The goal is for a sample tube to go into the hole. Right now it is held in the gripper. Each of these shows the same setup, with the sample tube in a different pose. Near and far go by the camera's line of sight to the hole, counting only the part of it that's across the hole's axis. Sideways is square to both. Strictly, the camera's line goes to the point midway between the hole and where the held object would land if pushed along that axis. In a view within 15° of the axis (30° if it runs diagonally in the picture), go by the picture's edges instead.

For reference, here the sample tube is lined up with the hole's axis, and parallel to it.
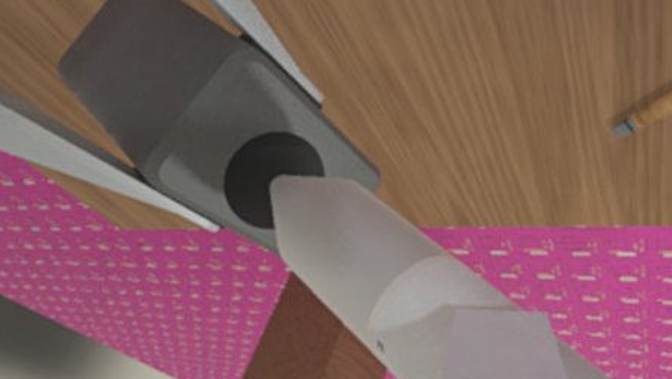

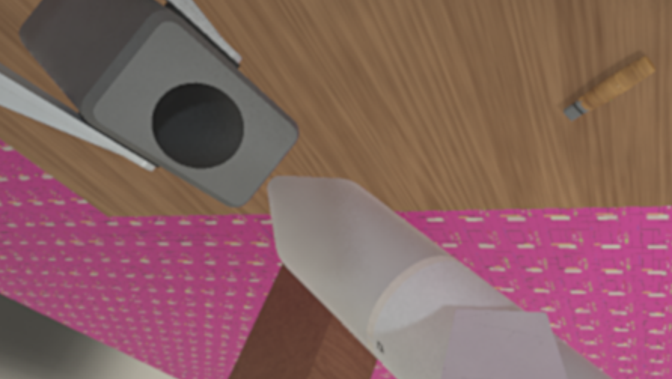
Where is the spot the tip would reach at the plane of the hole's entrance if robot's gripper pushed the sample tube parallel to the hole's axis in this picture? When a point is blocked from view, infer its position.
(194, 111)

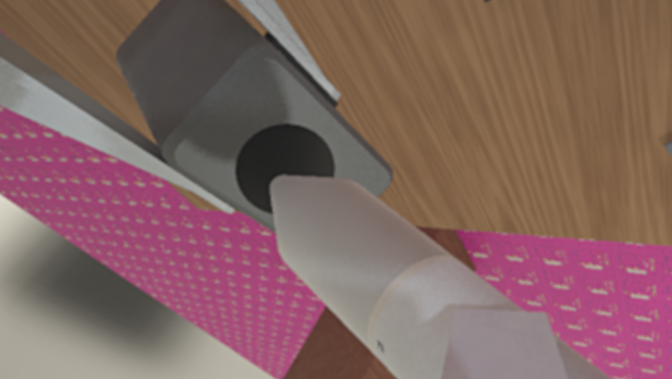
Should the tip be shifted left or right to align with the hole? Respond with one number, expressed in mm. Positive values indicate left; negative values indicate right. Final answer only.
-4
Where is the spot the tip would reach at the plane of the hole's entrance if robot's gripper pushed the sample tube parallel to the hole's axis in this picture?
(268, 168)
